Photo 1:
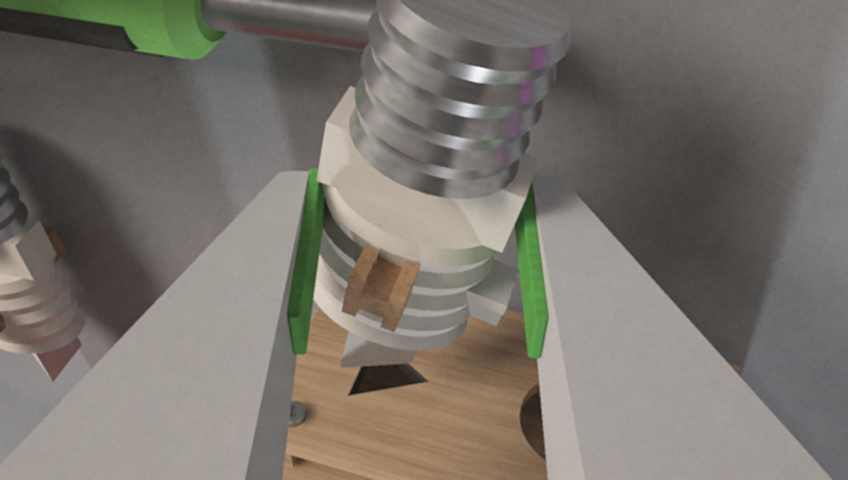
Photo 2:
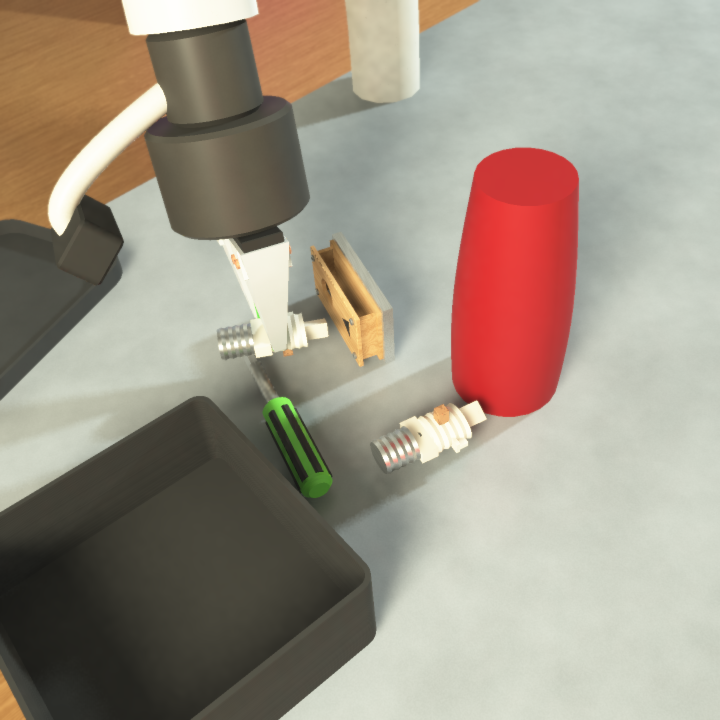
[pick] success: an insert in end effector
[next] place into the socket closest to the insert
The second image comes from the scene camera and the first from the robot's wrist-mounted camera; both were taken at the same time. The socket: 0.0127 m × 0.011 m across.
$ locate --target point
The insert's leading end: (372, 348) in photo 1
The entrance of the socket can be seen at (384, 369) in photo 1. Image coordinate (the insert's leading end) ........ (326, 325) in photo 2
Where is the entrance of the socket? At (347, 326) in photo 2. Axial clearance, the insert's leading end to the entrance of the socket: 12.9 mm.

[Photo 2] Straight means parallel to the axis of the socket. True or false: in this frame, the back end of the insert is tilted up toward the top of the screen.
True
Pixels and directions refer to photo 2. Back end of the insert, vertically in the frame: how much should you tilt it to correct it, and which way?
8.6°, down
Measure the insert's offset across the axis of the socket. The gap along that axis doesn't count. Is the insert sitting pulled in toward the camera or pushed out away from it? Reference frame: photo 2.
Pulled in toward the camera, 3.8 mm.
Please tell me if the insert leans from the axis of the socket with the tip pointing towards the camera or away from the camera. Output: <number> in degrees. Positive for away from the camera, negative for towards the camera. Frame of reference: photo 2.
-8.2
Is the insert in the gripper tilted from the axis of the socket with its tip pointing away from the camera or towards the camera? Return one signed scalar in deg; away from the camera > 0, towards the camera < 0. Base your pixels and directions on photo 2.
-8.2
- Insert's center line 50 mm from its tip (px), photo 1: (444, 110)
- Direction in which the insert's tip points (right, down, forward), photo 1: [-0.21, 0.65, 0.73]
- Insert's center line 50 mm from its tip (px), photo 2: (245, 340)
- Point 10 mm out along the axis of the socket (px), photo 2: (332, 331)
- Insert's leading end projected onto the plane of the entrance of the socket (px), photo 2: (346, 319)
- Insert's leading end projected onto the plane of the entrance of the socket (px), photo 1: (374, 394)
